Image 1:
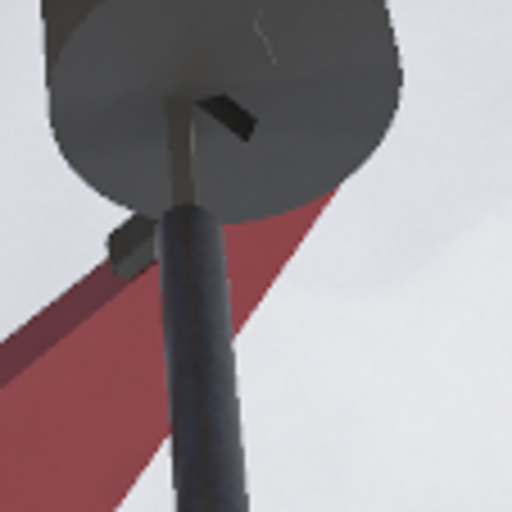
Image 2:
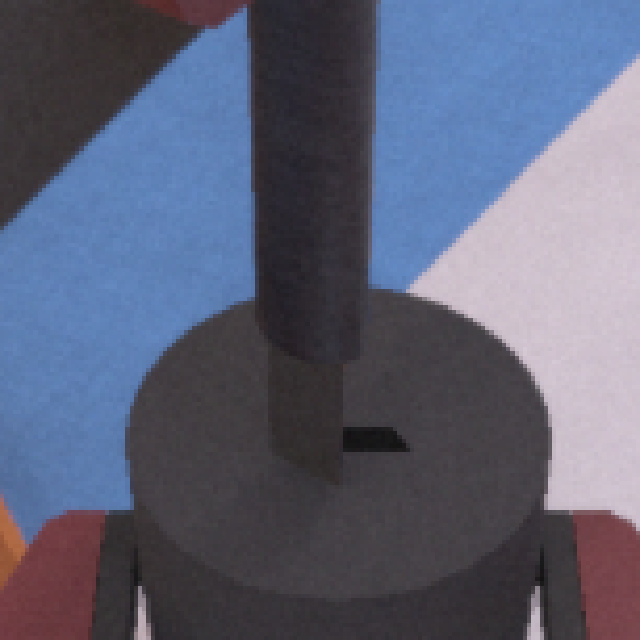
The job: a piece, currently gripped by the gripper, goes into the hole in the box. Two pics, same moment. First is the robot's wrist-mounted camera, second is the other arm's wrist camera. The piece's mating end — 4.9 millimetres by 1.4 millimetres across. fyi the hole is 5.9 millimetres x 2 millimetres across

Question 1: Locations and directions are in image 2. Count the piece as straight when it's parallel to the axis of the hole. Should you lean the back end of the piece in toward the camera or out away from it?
away
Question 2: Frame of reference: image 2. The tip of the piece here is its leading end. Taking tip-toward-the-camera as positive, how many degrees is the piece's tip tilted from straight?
-3 degrees
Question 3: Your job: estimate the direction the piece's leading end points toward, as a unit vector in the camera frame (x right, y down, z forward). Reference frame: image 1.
[-0.08, -0.78, 0.61]
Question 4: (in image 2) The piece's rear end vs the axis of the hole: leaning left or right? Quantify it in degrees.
right, 1°
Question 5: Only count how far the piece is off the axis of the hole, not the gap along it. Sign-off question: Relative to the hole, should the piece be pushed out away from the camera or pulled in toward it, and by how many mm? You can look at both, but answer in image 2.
Out away from the camera, 2.2 mm
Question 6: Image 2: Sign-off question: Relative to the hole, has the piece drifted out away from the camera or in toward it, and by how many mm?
In toward the camera, 2.2 mm
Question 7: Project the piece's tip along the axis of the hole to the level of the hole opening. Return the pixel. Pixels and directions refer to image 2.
[311, 468]
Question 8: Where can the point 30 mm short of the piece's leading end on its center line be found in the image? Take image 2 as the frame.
[312, 55]
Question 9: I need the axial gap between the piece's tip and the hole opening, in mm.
0.5 mm
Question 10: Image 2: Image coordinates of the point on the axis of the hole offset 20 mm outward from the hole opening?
[365, 175]
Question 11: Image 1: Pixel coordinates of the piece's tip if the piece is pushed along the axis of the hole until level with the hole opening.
[179, 110]
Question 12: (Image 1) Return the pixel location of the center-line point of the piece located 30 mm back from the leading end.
[208, 466]
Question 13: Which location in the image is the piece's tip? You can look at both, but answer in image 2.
[311, 462]
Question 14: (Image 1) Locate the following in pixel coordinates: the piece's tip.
[180, 115]
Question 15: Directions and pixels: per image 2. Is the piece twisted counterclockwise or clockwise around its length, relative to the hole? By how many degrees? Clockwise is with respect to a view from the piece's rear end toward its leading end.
clockwise, 33°
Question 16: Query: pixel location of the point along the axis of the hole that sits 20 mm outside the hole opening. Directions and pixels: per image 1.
[264, 325]
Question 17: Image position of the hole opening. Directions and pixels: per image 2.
[362, 439]
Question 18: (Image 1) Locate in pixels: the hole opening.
[230, 114]
